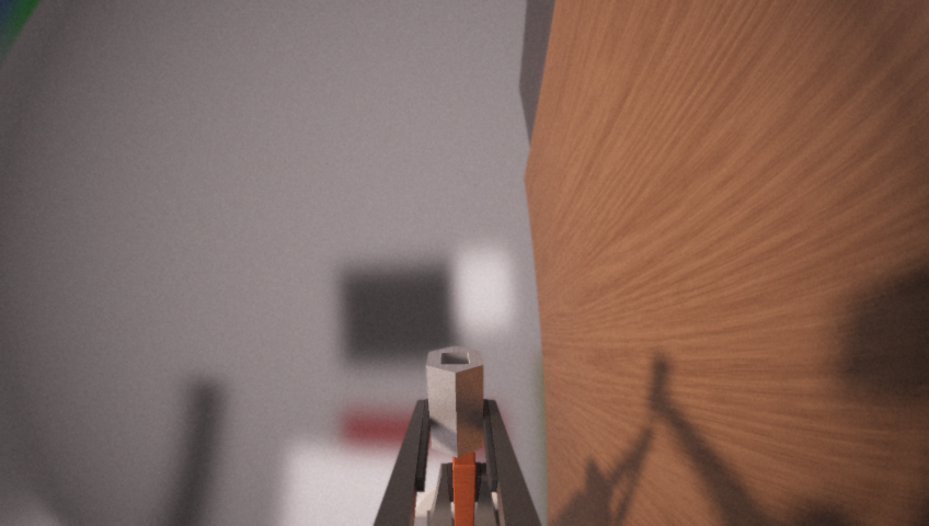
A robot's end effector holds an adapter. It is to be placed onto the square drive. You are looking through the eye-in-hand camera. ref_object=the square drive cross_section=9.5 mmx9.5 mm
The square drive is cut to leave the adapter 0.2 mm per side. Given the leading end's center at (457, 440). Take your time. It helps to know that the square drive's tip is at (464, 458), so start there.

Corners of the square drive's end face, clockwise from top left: (454, 451), (473, 451), (474, 464), (454, 464)
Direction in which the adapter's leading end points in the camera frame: [0.01, 0.99, 0.16]
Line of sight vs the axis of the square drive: 45°
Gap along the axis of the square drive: 10 mm
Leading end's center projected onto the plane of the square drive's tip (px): (457, 457)

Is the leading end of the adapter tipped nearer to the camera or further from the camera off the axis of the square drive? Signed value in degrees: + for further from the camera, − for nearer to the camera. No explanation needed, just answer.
-3

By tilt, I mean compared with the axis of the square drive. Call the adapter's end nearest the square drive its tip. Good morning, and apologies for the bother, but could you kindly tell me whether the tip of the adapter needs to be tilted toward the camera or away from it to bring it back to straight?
Away

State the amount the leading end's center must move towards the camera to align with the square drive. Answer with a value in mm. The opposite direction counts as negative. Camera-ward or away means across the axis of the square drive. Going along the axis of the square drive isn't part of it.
0

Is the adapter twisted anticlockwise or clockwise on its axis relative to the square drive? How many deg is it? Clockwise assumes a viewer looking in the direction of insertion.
0°
